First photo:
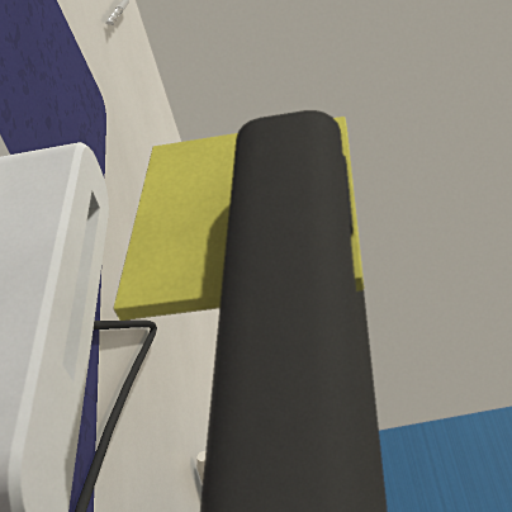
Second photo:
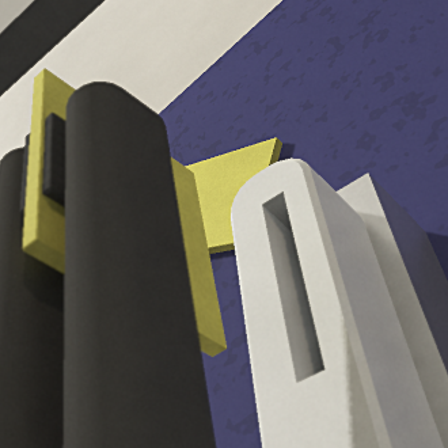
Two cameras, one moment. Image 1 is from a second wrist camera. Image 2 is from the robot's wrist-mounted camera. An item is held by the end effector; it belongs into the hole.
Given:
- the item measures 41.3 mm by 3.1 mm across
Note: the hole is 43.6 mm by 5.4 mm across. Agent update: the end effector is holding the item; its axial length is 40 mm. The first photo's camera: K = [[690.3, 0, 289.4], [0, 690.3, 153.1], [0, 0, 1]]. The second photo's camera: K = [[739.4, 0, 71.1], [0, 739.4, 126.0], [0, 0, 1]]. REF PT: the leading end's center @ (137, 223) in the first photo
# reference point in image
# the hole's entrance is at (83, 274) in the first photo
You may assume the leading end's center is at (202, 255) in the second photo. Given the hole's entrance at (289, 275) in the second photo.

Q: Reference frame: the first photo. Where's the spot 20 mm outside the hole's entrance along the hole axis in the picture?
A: (187, 256)

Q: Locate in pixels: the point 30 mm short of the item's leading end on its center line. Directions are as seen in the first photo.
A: (298, 200)

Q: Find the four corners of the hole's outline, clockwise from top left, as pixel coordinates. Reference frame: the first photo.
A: (92, 189), (99, 207), (73, 382), (62, 364)

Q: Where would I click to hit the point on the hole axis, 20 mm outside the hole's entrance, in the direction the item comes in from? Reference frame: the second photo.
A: (218, 213)

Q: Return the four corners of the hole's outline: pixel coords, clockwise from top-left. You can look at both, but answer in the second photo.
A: (261, 204), (283, 191), (325, 369), (296, 383)

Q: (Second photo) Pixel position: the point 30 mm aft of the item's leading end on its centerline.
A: (80, 176)

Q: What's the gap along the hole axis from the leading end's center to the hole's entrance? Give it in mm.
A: 12.9 mm

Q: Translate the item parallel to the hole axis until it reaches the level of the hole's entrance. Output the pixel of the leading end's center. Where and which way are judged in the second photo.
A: (247, 292)

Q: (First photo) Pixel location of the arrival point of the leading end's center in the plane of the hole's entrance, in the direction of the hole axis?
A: (68, 235)

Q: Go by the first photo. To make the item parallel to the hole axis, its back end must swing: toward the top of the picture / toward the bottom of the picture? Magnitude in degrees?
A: up, 2°

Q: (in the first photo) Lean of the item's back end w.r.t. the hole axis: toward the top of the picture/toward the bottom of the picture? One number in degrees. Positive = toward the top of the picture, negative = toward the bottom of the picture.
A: -2

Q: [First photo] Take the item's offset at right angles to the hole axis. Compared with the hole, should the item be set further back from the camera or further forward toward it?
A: Further back

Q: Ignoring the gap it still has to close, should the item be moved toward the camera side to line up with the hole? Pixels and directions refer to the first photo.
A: No

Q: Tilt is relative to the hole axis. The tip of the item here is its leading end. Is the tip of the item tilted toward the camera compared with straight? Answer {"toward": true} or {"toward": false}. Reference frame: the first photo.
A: {"toward": false}

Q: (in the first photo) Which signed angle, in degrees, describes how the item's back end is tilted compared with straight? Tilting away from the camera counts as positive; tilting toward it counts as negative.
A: -7°
